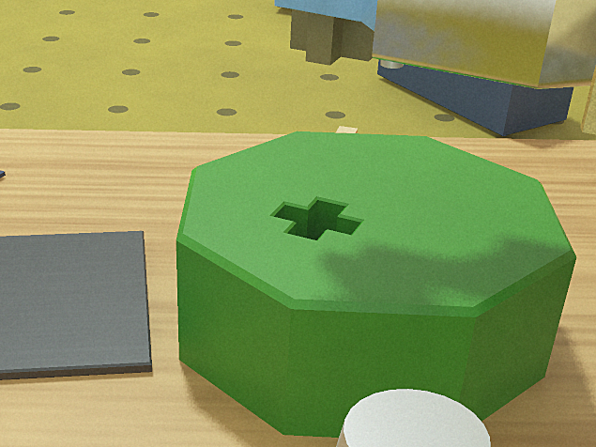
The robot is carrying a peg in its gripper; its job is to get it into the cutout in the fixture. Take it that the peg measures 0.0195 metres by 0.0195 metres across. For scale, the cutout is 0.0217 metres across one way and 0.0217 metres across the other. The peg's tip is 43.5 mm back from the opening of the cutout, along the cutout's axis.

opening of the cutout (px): [317, 217]
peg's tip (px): [333, 51]
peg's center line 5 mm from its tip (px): [334, 29]
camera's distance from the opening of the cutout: 24.5 cm
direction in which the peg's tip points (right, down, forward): [-0.02, 0.81, 0.59]
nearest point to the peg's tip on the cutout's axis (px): [329, 51]
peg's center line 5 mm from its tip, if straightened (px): [334, 29]
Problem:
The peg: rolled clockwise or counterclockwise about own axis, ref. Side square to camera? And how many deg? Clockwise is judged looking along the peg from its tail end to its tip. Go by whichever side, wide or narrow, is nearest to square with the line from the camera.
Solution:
20° clockwise
